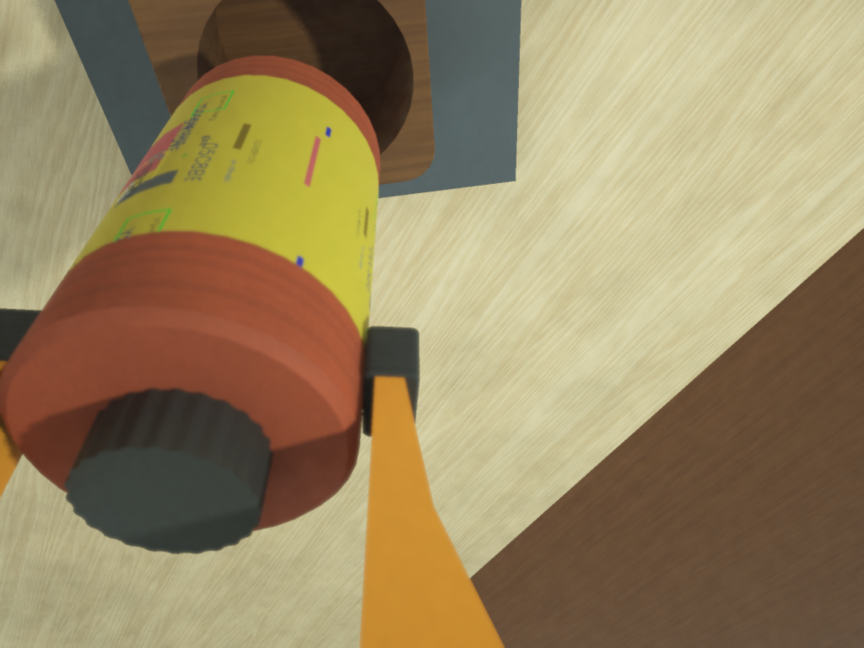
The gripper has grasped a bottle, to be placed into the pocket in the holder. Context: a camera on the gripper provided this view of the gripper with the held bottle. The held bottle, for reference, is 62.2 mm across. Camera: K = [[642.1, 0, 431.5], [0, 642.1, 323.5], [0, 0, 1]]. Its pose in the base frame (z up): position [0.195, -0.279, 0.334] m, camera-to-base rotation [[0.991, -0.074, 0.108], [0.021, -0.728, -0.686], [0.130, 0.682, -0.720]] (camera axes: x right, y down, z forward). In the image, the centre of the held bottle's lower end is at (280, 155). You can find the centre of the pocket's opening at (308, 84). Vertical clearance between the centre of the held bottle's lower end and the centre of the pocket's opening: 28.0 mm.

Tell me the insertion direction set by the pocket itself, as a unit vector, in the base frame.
[0.00, 0.00, -1.00]

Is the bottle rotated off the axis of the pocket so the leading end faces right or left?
right

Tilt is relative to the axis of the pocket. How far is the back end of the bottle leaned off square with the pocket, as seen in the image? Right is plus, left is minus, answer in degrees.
-6.3°

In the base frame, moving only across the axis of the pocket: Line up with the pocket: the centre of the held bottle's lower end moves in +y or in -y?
+y

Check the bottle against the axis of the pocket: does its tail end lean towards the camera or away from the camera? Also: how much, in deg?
1.1° towards

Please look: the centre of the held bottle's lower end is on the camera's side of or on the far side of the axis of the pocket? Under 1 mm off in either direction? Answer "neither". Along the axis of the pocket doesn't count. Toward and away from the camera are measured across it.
far side

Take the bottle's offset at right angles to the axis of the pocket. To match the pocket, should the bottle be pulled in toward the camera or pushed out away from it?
Pulled in
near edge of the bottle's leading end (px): (284, 62)
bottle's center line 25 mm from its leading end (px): (267, 196)
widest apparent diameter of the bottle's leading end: 196 px
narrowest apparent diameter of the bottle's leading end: 166 px
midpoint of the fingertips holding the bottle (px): (218, 351)
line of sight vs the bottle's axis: 28.6°
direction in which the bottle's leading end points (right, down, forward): [-0.03, -0.66, 0.75]
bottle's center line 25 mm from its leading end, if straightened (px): (276, 199)
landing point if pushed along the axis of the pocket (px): (283, 115)
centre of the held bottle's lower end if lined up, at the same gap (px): (307, 123)
